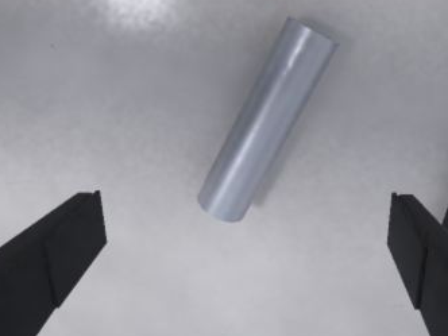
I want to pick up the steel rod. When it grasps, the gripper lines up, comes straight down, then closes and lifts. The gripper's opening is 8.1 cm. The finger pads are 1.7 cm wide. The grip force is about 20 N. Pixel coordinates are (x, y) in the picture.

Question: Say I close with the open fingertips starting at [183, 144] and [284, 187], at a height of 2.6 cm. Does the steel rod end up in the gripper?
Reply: No.
